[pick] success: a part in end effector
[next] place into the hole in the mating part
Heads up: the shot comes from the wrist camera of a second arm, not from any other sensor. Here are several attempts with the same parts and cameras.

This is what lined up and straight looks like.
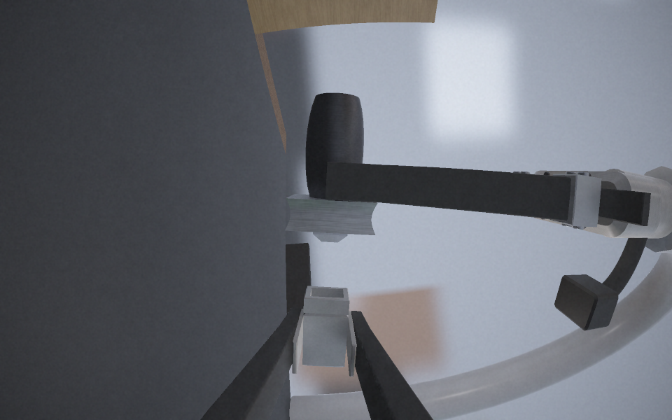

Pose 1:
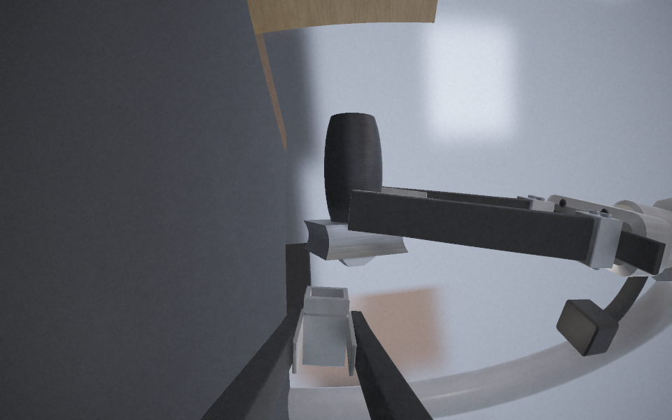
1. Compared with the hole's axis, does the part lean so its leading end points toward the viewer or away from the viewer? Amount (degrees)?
4° toward
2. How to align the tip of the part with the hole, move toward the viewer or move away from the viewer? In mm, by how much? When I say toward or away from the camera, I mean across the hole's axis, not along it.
6 mm away
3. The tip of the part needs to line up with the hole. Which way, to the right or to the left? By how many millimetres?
11 mm left
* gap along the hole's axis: 15 mm

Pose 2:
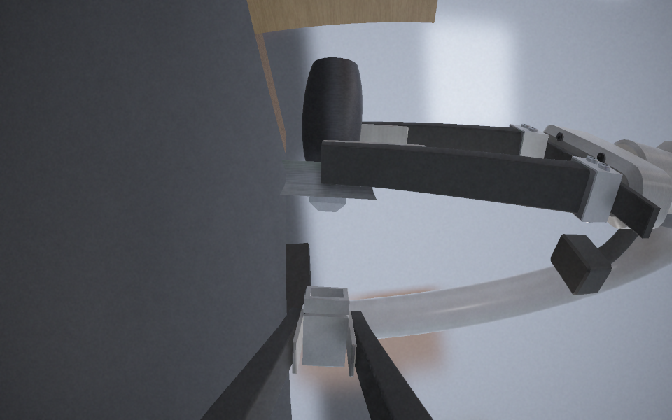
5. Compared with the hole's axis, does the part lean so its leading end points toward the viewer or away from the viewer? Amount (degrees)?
2° toward
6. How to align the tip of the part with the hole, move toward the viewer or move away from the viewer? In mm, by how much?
7 mm away
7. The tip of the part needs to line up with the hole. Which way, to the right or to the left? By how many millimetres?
2 mm right
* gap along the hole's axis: 37 mm

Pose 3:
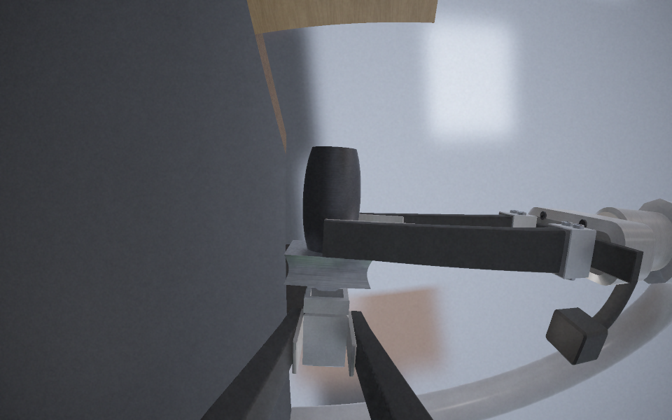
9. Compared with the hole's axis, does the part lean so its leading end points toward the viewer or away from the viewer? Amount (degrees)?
0°
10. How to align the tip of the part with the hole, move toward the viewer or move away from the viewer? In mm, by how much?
0 mm
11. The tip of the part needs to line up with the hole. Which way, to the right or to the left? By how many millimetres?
0 mm
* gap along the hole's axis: 2 mm

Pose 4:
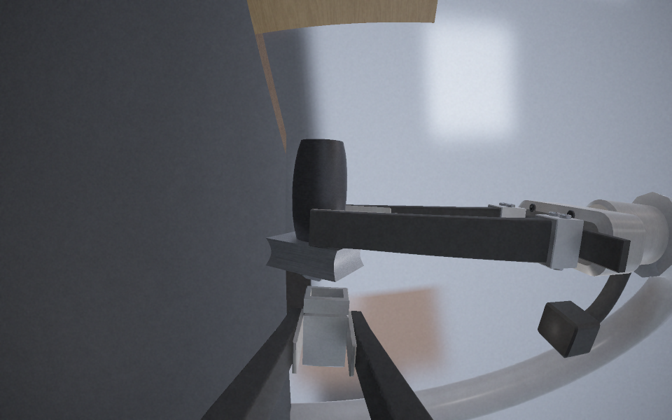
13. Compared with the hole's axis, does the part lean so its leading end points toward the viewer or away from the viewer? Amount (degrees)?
0°
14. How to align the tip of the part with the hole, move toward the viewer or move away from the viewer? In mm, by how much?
4 mm toward
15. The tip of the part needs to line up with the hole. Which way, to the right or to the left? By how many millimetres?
6 mm right
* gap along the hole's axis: 5 mm

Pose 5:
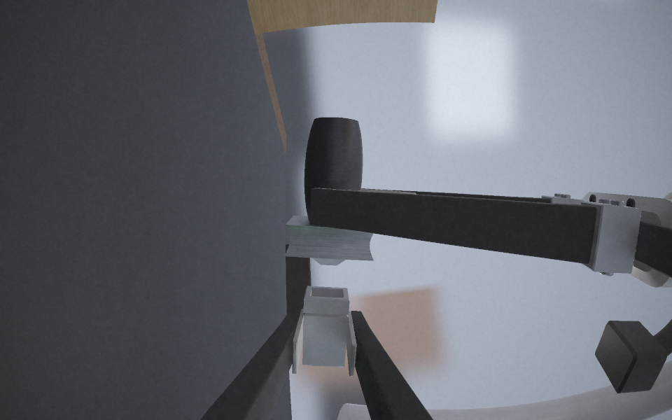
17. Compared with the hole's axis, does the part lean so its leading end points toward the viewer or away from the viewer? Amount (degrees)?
0°
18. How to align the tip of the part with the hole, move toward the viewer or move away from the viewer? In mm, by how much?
0 mm
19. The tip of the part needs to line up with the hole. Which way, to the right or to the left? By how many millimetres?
0 mm
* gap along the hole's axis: 14 mm

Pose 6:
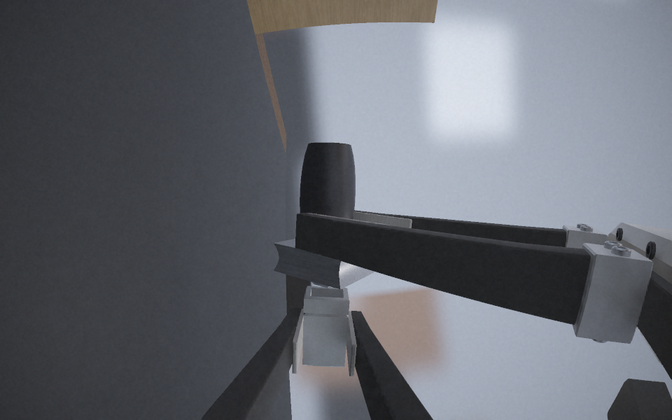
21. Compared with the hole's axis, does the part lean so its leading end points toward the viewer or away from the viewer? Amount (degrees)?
0°
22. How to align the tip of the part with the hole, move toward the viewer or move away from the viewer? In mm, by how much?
1 mm toward
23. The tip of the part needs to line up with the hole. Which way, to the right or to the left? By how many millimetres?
2 mm right
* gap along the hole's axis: 3 mm

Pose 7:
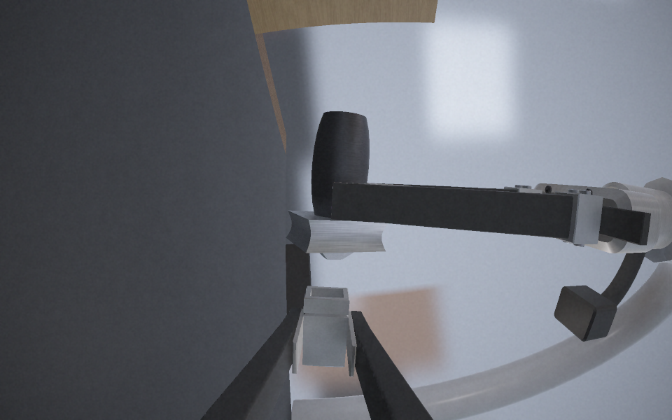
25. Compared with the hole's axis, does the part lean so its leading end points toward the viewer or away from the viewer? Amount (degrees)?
1° toward
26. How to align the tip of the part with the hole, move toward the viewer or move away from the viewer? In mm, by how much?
0 mm
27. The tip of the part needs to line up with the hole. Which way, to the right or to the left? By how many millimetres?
2 mm left
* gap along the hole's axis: 16 mm
